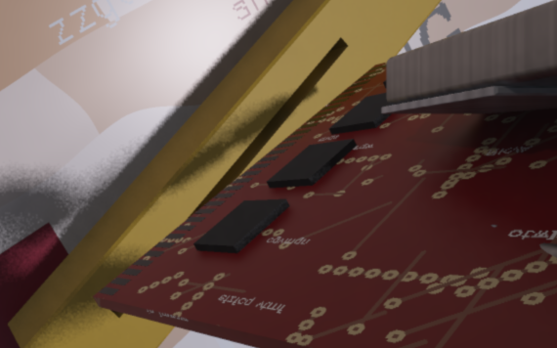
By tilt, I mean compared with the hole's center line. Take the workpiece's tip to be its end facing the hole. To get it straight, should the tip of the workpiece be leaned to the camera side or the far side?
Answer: Lean it 12° to the far side.

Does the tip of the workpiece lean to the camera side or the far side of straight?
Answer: It leans to the camera side, by 12°.

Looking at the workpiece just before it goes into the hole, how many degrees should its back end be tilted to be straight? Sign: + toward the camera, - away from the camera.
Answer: +12°

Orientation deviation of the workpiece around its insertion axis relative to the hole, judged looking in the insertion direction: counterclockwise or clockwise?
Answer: clockwise

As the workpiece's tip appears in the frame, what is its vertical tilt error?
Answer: Tip tilted down

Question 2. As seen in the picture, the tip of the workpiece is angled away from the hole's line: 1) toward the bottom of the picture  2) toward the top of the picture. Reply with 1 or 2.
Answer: 1

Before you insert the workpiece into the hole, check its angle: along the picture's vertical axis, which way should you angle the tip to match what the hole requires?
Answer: Up

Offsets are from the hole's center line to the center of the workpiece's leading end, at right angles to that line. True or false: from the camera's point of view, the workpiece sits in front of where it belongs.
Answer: True

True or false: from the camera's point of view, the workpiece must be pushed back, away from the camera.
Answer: True

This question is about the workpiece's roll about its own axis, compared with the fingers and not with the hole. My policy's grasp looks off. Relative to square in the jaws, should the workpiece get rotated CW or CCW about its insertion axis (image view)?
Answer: CW

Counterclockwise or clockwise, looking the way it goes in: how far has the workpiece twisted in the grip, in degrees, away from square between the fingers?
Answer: counterclockwise, 31 degrees

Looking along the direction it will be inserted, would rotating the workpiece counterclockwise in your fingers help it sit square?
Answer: No
